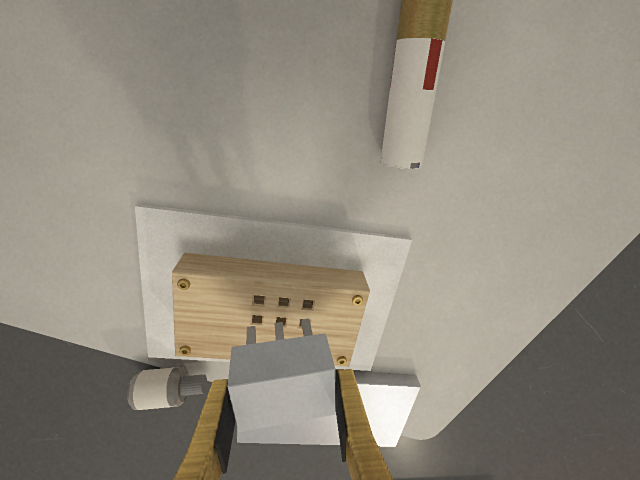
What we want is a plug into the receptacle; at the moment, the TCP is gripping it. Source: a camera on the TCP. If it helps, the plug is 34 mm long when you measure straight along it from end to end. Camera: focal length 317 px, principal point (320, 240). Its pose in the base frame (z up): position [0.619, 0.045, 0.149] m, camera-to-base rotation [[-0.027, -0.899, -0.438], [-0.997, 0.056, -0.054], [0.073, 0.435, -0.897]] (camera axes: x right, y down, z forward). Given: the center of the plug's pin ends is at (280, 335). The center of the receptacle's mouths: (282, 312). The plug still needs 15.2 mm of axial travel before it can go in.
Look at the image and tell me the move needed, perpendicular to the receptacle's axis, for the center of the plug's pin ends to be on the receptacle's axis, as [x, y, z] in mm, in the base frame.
[0.9, -0.6, 0.0]
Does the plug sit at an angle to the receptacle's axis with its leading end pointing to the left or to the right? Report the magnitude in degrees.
Left, 6°
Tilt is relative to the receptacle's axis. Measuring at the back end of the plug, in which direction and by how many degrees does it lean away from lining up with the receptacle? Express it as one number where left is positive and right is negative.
-6°
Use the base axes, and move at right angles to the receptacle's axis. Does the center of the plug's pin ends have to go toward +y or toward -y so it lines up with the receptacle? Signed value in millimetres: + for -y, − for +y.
0.6
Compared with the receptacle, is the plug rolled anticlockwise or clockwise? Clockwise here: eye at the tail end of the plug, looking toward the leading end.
Anticlockwise
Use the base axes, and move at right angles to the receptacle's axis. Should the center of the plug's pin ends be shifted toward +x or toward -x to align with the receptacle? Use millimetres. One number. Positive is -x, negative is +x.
-0.9
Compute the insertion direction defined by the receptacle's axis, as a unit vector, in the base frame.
[0.00, 0.00, -1.00]
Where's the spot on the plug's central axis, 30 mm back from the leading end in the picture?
(284, 392)
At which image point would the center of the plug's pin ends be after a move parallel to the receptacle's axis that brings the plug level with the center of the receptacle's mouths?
(281, 314)
